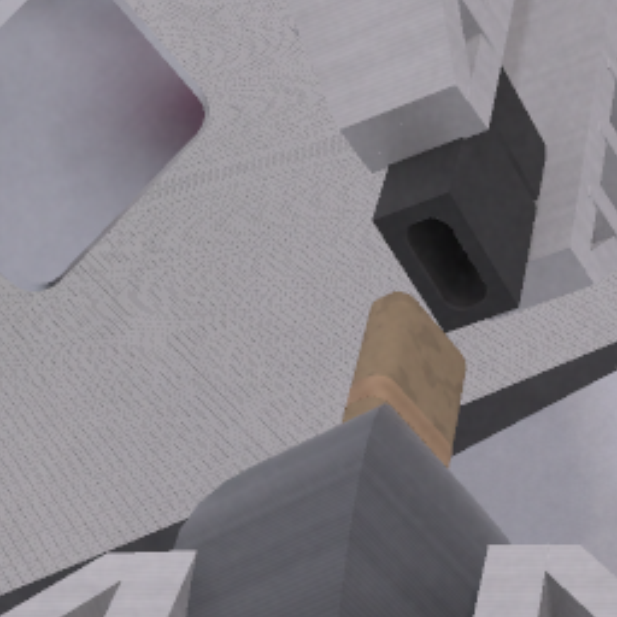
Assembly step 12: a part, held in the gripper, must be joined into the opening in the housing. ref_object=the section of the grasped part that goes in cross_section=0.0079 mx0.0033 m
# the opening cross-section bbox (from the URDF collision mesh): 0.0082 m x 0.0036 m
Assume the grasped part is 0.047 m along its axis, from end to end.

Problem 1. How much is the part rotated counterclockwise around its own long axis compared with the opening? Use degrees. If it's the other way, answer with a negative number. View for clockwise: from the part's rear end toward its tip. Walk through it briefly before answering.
Across its tip, its midline runs from [383, 293] to [455, 377]
Matched to the opening, that would run from [389, 290] to [449, 379]
So it's rolled about 7° counterclockwise
=> 7
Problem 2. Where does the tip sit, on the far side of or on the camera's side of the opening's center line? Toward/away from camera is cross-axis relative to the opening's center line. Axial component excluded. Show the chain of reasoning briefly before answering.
Tip at [419, 336], opening at [446, 265]
Gap along the axis ≈ 19.4 mm
Pushed straight in, it lands at [457, 182]
Its miss has a component of 82.2 px towards the camera
Scale that way ≈ 11.12 px/mm
Offset = 82.2 / 11.12 = 7.4 mm
=> camera's side
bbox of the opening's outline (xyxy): [406, 219, 486, 308]
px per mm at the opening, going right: 13.3
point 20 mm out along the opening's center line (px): [408, 427]
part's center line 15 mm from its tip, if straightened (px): [383, 482]
